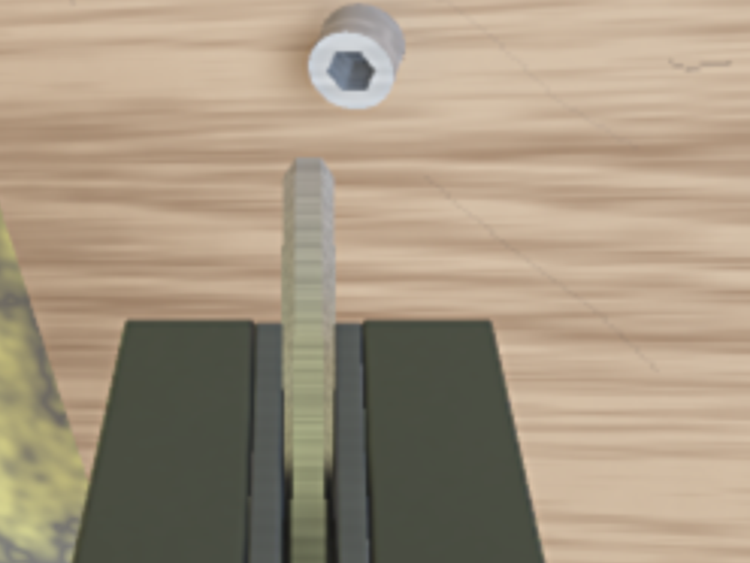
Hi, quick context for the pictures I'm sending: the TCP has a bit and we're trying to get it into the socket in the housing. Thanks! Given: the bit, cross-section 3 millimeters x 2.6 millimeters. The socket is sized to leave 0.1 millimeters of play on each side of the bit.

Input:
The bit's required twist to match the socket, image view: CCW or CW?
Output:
CCW
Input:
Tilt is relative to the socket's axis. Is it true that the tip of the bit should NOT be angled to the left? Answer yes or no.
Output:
yes
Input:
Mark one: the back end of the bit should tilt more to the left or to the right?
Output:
left
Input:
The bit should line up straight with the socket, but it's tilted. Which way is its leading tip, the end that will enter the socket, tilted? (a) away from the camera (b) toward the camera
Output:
a
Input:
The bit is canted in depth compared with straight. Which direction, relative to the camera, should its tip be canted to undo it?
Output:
Toward the camera
